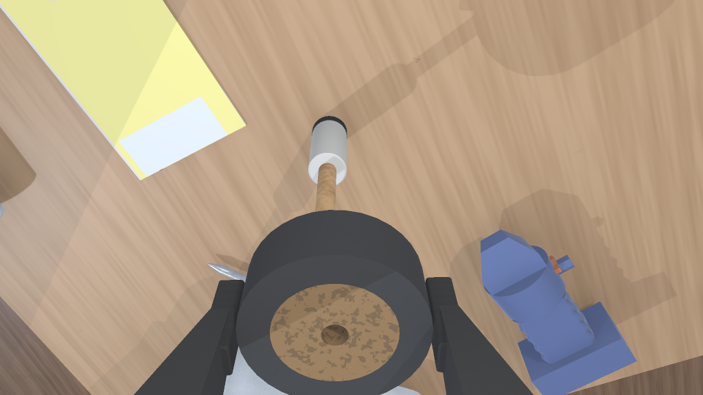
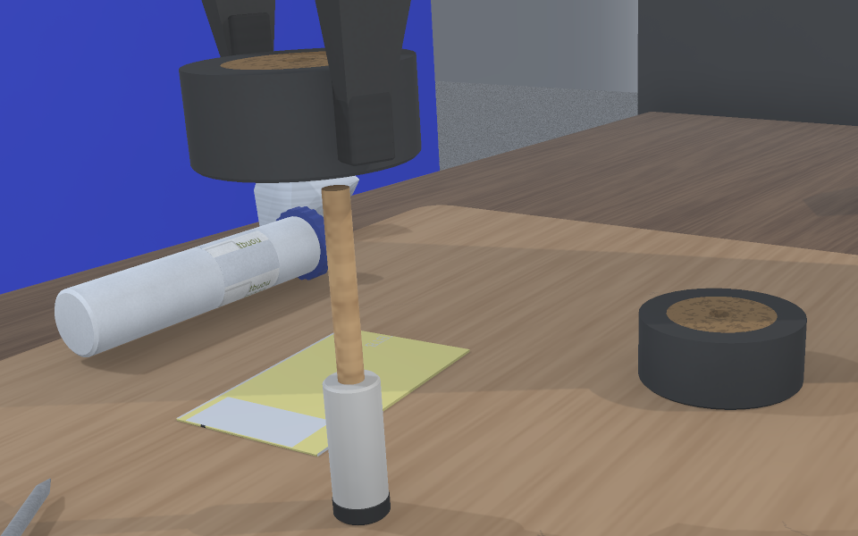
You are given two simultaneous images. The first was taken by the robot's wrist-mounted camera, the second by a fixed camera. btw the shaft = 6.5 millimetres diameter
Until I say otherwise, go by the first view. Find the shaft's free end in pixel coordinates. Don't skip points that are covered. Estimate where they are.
[323, 244]

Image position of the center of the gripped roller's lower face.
[335, 283]

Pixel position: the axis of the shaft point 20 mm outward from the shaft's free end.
[320, 287]

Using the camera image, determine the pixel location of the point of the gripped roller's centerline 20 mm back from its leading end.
[334, 332]

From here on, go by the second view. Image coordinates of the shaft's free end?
[335, 188]

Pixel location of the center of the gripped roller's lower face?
[307, 158]

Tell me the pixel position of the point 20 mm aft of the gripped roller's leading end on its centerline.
[299, 65]

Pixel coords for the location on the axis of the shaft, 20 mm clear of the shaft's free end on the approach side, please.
[328, 99]

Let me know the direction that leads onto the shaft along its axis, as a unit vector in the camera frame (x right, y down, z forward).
[0.05, 0.95, 0.29]

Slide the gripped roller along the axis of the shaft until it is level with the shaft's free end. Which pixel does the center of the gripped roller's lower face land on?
[311, 196]

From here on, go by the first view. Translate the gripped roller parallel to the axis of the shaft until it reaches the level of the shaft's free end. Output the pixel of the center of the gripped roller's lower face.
[336, 265]

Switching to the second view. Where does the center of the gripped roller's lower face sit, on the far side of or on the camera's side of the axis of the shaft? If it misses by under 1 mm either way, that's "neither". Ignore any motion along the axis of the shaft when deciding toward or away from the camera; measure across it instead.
Camera's side
